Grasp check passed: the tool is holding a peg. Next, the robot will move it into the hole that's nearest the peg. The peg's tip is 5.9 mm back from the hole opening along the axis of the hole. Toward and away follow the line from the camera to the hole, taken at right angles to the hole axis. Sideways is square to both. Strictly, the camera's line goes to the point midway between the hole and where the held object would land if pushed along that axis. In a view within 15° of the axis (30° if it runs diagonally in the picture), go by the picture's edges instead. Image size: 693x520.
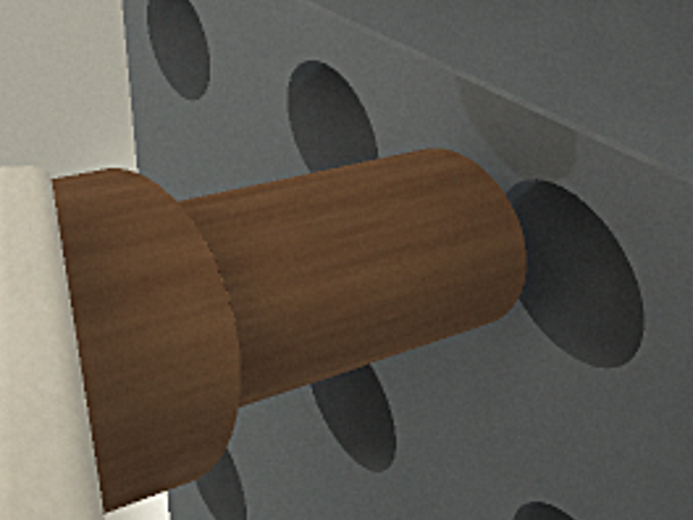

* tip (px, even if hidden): (462, 232)
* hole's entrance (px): (565, 271)
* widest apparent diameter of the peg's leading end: 145 px
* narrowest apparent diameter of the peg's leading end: 101 px
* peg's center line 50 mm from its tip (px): (105, 329)
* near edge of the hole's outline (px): (624, 251)
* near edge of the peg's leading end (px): (511, 212)
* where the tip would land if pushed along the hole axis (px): (503, 216)
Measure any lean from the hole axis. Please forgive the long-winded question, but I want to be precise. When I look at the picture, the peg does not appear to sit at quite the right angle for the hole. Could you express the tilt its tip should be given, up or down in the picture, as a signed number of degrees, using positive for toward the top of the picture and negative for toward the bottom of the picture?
+3°
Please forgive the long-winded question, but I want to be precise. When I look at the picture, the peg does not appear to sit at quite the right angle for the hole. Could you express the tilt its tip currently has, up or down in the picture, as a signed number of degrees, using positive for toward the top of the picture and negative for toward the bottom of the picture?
-3°
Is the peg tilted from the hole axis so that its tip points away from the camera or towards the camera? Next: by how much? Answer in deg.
away, 15°
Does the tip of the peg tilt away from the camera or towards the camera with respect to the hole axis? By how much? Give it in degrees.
away, 15°
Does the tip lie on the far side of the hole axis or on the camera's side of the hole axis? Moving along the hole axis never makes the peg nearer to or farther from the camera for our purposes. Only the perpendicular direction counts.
far side
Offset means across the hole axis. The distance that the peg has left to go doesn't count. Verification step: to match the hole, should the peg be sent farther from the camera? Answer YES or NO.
NO
